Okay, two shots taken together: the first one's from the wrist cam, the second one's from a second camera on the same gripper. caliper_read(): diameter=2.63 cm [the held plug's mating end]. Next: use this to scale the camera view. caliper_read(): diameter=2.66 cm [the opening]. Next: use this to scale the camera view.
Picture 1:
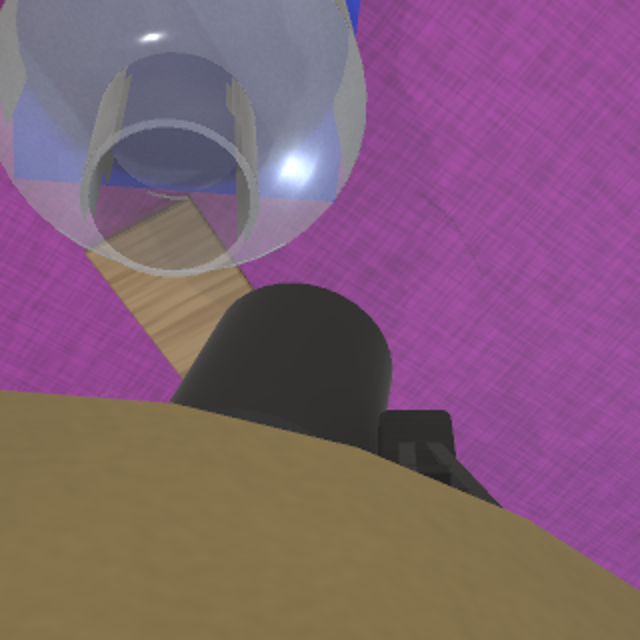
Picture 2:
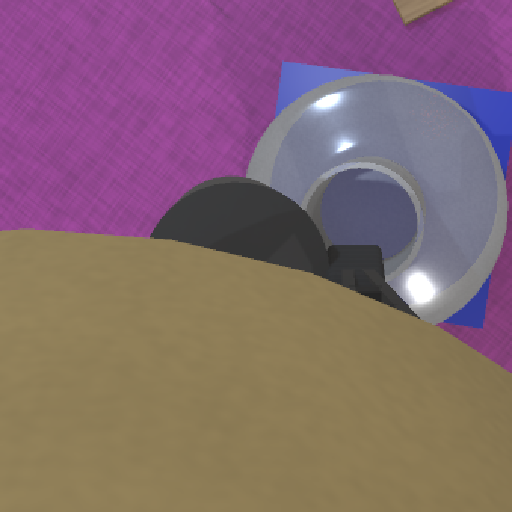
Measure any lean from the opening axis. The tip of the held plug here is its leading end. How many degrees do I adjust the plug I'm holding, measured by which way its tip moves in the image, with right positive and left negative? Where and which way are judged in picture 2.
15°
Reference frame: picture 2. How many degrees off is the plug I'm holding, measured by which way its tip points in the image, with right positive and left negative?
-15°
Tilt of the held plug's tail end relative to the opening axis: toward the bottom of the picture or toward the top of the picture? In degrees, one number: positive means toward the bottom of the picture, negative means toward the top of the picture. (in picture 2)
1
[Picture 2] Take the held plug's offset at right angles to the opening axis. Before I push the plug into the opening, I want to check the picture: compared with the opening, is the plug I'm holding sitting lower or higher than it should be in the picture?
higher
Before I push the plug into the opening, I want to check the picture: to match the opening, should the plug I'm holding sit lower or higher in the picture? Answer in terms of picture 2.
lower
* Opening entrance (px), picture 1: (170, 201)
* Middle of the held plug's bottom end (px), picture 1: (302, 362)
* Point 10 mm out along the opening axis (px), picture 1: (167, 229)
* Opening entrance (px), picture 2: (360, 225)
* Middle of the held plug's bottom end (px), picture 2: (231, 243)
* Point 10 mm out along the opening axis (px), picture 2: (356, 230)
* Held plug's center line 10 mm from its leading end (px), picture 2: (232, 253)
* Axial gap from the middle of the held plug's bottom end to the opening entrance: 47 mm
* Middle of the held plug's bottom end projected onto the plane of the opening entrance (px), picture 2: (277, 215)
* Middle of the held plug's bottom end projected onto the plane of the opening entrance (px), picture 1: (287, 205)
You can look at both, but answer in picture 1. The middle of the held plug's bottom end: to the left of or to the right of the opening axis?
Right
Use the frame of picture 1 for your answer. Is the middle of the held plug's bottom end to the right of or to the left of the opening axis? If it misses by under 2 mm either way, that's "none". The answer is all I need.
Right
